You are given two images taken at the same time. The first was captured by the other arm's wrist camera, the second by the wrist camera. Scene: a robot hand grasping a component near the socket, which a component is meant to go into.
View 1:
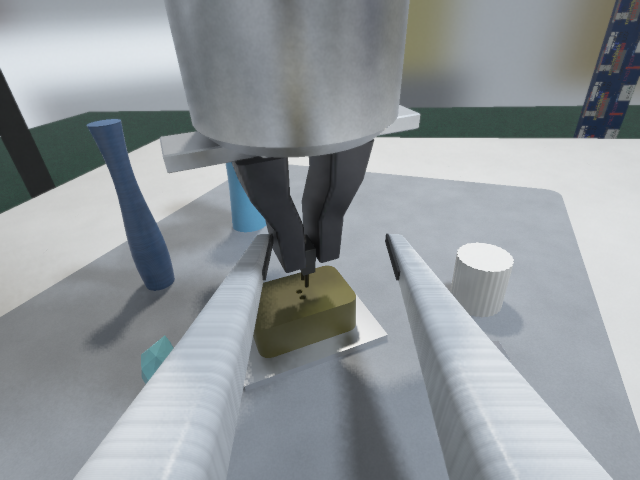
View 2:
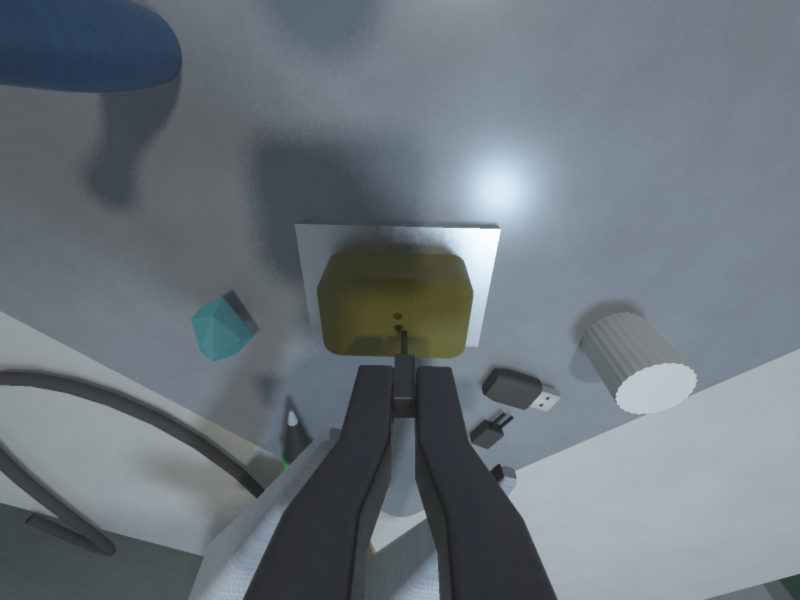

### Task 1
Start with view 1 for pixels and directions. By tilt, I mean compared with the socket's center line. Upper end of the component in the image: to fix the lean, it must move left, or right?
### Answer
left

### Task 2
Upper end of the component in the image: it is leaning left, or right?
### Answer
right

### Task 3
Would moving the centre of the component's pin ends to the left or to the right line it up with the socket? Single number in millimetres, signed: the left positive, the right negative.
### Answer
2.5

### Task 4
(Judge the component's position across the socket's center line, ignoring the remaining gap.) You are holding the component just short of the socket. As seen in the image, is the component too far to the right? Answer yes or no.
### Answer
Yes

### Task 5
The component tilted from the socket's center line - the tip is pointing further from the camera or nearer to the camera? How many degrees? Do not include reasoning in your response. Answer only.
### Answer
Further, 10°

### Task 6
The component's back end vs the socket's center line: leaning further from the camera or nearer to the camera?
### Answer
Nearer

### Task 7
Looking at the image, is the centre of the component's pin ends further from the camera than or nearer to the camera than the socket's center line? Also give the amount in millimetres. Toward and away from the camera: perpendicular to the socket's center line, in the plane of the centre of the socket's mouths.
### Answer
Further, 0.1 mm

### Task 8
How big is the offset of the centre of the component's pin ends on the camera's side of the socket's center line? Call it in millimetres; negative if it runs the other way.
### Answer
-0.1
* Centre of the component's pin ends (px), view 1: (304, 282)
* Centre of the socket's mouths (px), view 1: (300, 294)
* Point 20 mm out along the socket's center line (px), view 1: (297, 261)
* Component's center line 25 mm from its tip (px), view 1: (305, 244)
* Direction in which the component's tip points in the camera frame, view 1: [-0.03, 0.76, 0.64]
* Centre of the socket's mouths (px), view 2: (397, 322)
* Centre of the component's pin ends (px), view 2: (404, 337)
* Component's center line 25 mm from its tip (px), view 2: (404, 405)
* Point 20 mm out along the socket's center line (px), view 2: (395, 363)
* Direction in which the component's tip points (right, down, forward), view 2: [0.01, -0.69, 0.72]
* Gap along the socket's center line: 7.0 mm
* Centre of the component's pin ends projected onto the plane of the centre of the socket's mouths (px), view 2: (404, 324)
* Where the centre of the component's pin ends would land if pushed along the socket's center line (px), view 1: (305, 293)

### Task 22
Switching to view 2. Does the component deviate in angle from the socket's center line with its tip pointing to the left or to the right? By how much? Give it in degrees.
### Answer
Left, 1°
